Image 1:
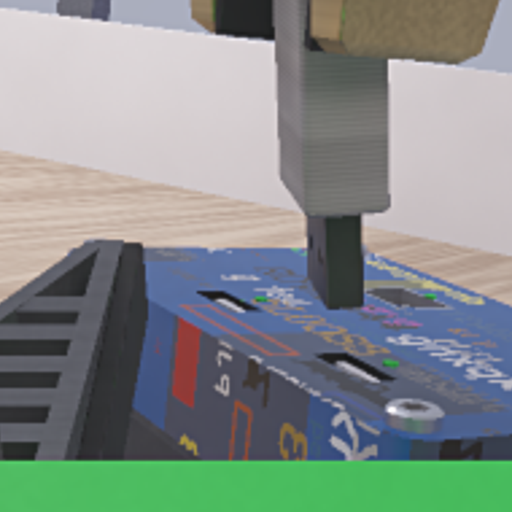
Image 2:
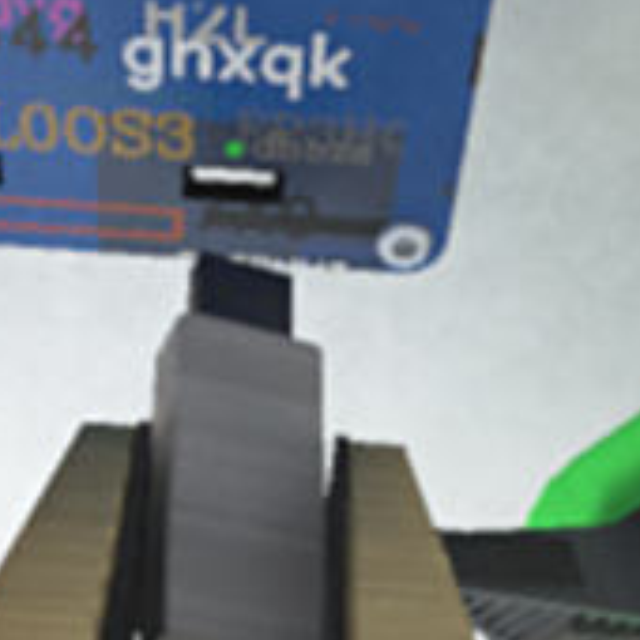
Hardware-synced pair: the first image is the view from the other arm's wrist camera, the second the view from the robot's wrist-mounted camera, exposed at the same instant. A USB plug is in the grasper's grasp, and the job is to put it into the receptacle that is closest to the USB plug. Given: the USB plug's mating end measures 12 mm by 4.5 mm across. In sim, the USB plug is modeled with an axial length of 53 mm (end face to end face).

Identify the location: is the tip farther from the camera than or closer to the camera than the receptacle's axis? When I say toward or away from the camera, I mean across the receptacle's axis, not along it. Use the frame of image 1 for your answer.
closer
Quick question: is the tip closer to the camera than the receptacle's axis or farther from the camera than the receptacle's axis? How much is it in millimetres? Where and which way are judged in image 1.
closer, 4.4 mm
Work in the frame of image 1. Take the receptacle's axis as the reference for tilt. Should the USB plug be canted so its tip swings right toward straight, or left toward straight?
Left
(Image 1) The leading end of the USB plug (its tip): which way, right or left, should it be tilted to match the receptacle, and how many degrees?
Left, 7°
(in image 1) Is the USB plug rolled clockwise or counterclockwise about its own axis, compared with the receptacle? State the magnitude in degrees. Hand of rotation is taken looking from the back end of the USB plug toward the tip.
clockwise, 19°
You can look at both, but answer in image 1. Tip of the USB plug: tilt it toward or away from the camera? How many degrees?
Toward, 8°
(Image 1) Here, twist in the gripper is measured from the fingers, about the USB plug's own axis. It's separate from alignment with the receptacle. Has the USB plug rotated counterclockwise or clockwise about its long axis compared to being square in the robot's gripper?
clockwise
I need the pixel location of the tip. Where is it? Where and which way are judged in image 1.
(335, 292)
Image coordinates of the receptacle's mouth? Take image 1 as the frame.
(354, 366)
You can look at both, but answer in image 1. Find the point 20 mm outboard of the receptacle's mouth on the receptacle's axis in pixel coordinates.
(373, 208)
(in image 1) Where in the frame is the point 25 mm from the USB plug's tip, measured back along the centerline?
(330, 87)
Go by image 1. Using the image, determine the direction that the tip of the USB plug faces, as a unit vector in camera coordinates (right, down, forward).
[0.03, 0.96, 0.29]
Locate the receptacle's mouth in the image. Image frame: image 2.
(232, 185)
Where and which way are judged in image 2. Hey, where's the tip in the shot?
(240, 272)
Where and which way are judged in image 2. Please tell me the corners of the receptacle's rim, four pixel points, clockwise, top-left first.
(181, 164), (285, 171), (282, 206), (181, 199)
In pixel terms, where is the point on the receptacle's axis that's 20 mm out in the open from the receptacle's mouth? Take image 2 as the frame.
(221, 289)
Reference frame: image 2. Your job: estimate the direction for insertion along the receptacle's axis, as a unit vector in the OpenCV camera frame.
[0.09, -0.75, 0.65]
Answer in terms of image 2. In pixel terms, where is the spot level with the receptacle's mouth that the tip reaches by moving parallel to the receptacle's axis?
(245, 222)
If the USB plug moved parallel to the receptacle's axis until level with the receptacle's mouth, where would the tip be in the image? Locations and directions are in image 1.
(326, 372)
